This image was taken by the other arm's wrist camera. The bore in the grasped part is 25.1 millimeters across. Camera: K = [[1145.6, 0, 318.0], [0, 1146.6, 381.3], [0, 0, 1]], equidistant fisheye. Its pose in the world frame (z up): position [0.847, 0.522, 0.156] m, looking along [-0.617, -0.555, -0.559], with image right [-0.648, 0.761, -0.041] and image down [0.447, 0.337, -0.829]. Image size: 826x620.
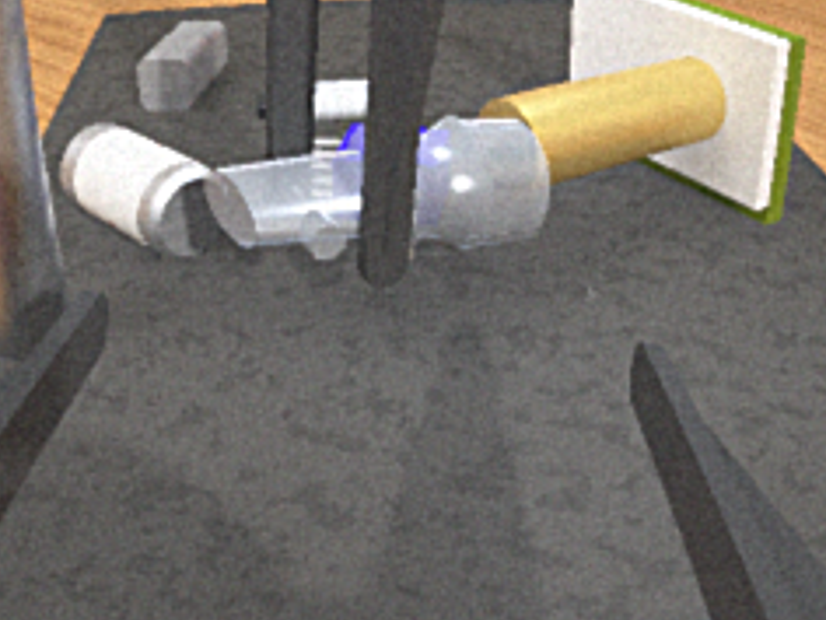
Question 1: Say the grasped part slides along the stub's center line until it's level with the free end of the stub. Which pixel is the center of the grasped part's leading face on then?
x=522, y=177
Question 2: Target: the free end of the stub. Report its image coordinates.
x=506, y=146
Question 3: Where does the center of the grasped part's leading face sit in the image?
x=513, y=180
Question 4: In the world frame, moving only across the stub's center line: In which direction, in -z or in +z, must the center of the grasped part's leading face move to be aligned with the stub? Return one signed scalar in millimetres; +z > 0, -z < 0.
5.7
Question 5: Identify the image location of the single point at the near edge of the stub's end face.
x=534, y=138
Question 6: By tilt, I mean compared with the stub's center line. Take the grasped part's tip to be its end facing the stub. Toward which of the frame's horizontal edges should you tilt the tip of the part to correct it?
Toward the top edge
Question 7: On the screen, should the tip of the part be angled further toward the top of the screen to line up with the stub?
Yes
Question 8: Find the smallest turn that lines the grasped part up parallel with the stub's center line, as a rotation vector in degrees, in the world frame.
[2, 7, 6]
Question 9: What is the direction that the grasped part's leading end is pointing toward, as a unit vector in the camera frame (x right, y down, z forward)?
[0.91, -0.16, 0.39]
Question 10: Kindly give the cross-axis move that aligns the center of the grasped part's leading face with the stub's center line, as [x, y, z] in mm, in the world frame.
[-2.0, -5.9, 5.7]
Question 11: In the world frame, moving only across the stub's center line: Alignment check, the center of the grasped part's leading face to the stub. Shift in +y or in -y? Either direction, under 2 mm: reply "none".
-y
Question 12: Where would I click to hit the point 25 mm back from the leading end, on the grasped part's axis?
x=420, y=188
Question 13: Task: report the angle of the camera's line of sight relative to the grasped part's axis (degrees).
56
